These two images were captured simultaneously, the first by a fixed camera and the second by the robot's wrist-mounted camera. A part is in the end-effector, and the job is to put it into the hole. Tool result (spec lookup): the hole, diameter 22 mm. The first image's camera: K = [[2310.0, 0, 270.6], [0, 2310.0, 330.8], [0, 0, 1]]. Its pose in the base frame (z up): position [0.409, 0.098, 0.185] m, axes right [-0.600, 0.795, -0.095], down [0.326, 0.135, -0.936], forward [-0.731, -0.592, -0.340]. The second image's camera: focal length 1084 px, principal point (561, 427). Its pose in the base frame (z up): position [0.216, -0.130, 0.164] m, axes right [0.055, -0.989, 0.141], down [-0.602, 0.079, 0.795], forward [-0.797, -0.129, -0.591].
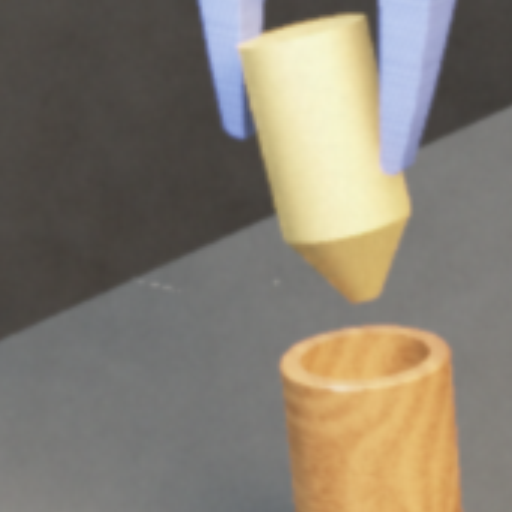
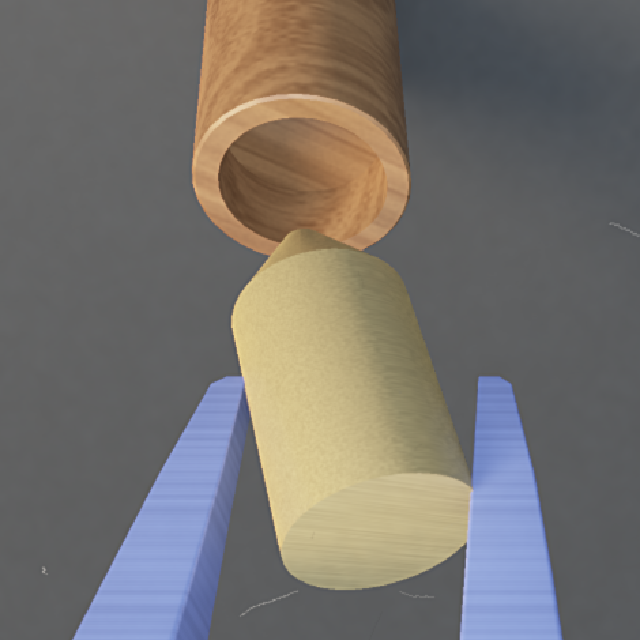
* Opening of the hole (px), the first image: (364, 355)
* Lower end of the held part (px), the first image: (364, 297)
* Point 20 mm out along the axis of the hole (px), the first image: (355, 242)
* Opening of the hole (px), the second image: (304, 186)
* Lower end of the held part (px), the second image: (302, 243)
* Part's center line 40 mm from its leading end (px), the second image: (372, 493)
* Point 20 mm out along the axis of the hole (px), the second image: (304, 294)
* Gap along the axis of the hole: 10.1 mm
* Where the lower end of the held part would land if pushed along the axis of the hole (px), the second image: (302, 191)
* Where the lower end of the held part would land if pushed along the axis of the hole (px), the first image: (369, 354)

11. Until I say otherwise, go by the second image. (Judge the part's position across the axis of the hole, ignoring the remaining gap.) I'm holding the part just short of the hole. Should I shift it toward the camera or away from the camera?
I should shift it toward the camera.

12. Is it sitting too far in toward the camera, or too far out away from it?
Too far out away from it

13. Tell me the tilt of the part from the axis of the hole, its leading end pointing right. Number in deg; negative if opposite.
-11

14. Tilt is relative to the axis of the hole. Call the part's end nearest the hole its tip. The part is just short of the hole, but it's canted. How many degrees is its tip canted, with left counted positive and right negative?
+11°

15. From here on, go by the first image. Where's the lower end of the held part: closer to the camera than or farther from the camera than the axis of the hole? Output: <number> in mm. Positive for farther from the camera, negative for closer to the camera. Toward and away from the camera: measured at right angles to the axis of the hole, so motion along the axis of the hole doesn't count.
0.5
